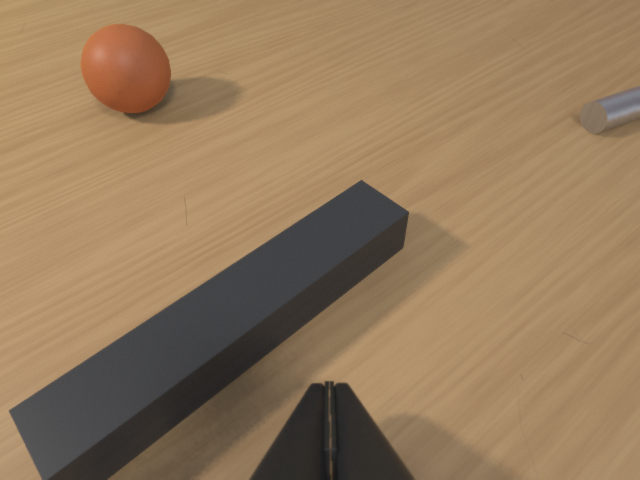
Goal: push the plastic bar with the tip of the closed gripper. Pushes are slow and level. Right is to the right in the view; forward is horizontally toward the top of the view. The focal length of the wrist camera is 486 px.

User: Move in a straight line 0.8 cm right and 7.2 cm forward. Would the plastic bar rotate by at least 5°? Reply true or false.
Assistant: true

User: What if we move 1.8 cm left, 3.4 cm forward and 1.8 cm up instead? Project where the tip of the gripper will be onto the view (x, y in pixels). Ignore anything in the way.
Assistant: (274, 279)

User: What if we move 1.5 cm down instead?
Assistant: (330, 420)

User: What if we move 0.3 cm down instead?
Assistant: (329, 405)
